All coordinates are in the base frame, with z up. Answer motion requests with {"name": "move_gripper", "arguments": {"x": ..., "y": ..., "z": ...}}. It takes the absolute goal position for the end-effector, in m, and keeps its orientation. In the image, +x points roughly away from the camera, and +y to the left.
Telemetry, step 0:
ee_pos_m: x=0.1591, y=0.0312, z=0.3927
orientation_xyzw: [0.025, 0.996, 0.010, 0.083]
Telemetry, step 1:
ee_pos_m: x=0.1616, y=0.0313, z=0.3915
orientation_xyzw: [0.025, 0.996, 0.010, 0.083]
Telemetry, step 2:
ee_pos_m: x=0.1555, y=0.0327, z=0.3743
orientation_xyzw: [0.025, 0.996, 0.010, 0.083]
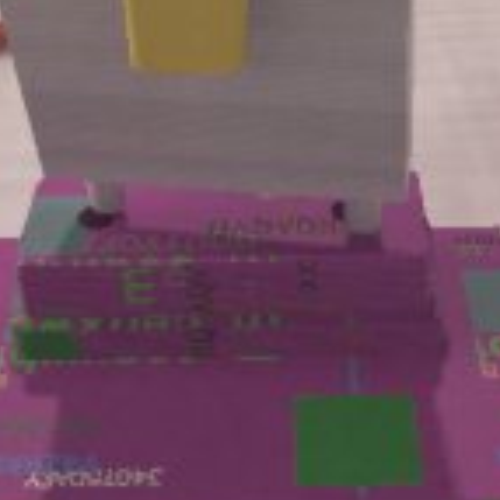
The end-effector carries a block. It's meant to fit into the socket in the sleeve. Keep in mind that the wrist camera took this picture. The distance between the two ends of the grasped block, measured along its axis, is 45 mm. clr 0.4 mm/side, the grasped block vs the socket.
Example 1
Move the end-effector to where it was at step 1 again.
{"name": "move_gripper", "arguments": {"x": 0.1616, "y": 0.0313, "z": 0.3915}}
